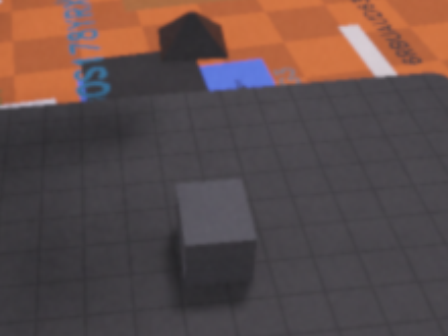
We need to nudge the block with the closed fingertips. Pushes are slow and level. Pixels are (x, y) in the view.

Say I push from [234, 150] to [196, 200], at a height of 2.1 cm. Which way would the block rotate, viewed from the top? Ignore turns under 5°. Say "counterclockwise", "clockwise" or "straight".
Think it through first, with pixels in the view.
In the view, it goes mostly down.
The center of mass is at [213, 231]. Projected to the push's height, it's at [214, 220].
The push's line passes left of the center of mass.
Pushing down, left of the center of mass, turns it counterclockwise.
Answer: counterclockwise
